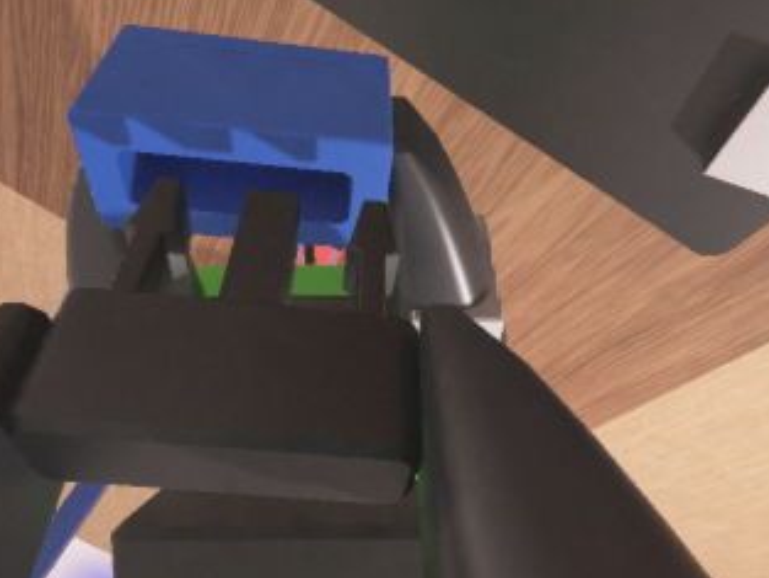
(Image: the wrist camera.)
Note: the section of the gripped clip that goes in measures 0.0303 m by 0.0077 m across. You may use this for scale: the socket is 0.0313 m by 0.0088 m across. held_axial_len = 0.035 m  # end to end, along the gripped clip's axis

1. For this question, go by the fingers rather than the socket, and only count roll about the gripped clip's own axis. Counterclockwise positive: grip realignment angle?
+6°
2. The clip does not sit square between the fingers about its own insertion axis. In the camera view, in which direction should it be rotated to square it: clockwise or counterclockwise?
Counterclockwise
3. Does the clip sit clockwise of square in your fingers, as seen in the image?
Yes
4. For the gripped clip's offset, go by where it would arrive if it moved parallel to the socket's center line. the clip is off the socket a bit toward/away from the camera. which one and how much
toward, 5 mm
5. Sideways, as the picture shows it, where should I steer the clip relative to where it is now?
Further left
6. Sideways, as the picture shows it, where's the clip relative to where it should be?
Too far right
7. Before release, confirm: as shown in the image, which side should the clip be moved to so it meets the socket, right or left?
Left
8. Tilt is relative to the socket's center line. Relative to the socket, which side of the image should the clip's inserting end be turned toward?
Left
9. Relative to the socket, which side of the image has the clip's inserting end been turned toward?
Right
